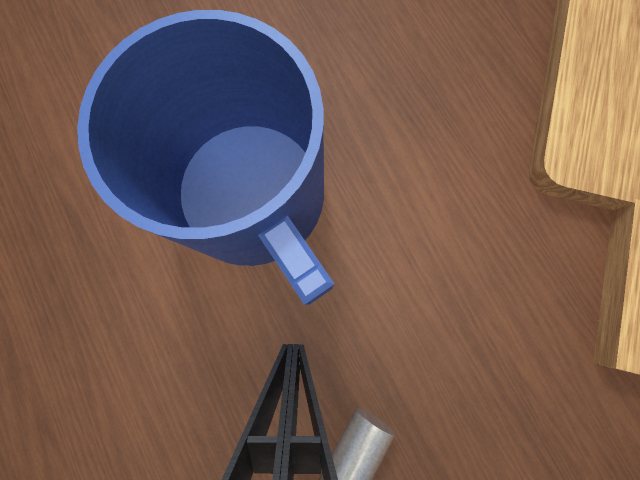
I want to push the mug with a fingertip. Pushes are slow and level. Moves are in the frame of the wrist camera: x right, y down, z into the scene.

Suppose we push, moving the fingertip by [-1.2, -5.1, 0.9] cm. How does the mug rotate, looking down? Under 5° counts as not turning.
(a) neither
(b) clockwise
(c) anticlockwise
c

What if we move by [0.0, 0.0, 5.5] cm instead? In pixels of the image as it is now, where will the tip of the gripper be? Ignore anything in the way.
[302, 319]

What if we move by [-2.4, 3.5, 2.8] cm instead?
[237, 423]

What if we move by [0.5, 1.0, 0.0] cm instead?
[308, 388]
